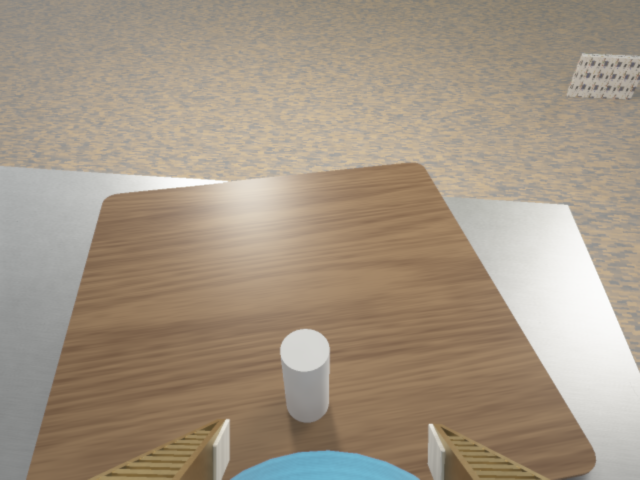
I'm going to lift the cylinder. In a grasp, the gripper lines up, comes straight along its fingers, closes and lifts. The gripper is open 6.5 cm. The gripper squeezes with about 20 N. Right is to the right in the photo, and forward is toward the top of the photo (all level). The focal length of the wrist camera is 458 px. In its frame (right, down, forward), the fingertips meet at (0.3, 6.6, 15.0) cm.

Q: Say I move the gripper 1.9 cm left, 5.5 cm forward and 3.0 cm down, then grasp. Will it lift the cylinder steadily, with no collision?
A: No

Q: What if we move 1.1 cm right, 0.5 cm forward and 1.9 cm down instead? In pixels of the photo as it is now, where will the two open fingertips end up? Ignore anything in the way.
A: (270, 448) and (449, 452)

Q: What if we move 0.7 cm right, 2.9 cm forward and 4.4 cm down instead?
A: (269, 417) and (417, 420)

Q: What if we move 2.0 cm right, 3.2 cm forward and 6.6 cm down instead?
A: (300, 432) and (437, 435)
